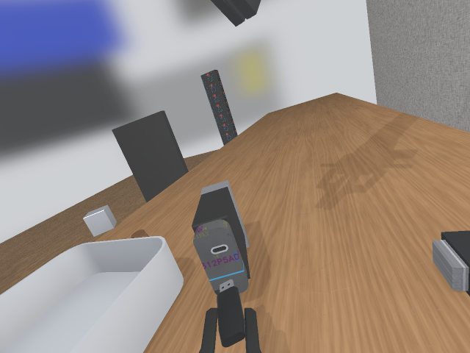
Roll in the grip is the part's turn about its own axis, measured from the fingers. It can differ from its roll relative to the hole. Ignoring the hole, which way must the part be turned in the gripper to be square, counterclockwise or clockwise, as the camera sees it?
It must be turned clockwise in the gripper.
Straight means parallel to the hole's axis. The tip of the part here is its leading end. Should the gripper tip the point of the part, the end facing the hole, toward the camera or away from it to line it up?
Toward the camera
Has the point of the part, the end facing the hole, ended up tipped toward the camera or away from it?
Away from it
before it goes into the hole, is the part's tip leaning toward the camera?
no
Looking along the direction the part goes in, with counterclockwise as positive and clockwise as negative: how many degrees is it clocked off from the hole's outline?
9°
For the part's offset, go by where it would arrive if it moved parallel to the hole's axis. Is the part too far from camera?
Yes
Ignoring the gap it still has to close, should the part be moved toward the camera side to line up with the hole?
Yes
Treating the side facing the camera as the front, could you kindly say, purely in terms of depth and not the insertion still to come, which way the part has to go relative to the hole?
Toward the front
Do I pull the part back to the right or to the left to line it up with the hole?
left
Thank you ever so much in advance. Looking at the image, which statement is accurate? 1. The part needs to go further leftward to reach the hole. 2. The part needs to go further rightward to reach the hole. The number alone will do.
1
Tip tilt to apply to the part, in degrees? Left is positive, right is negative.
-6°
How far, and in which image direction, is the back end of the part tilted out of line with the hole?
6° to the right
